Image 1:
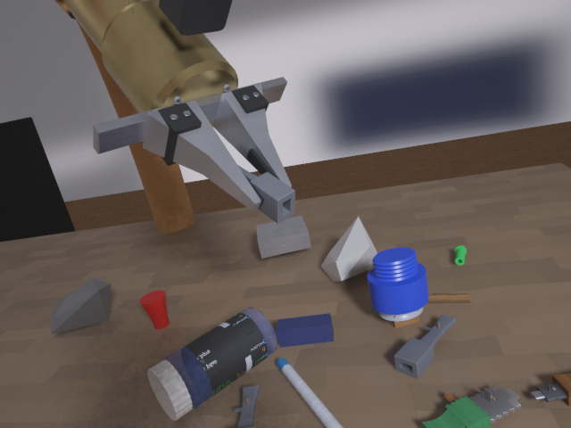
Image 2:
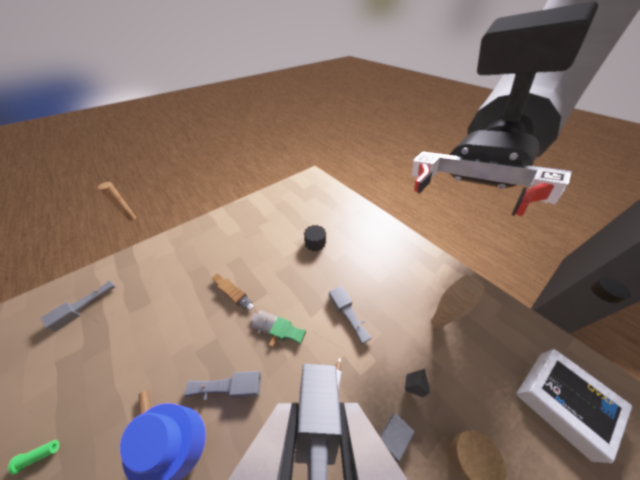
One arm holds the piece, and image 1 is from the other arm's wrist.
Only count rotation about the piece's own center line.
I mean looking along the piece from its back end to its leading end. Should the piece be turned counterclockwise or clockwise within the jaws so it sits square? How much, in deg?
6° counterclockwise

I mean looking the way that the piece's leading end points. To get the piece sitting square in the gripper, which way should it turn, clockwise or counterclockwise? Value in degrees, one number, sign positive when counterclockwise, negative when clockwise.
6

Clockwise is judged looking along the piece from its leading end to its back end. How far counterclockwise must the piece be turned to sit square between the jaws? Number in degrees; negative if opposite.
-6
